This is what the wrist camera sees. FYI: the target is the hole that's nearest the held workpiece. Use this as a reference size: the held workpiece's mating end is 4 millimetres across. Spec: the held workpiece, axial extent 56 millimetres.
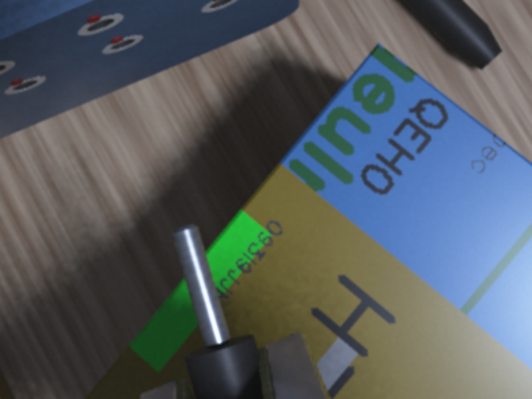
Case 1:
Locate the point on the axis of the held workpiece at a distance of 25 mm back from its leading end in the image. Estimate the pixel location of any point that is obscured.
(232, 393)
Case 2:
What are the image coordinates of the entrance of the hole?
(100, 24)
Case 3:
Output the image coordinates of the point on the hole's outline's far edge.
(102, 28)
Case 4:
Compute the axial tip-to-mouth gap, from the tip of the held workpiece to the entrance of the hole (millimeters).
31 mm
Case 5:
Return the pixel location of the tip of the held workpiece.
(183, 226)
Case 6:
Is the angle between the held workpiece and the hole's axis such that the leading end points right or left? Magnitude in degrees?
Right, 5°
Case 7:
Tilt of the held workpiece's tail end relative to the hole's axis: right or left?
Left
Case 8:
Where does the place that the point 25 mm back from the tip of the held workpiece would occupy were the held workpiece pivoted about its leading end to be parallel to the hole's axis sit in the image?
(247, 388)
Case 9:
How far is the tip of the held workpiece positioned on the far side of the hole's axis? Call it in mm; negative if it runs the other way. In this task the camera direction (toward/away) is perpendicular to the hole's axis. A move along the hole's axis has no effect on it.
+5
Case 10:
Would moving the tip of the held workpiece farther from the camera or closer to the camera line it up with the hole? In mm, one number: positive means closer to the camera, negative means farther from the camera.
+5
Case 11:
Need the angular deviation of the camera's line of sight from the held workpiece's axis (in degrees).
89°
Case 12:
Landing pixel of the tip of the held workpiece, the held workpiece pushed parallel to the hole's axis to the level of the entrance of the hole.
(107, 32)
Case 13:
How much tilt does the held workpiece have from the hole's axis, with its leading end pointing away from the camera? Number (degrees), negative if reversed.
-1
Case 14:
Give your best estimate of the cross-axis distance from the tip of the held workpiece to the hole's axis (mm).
6 mm
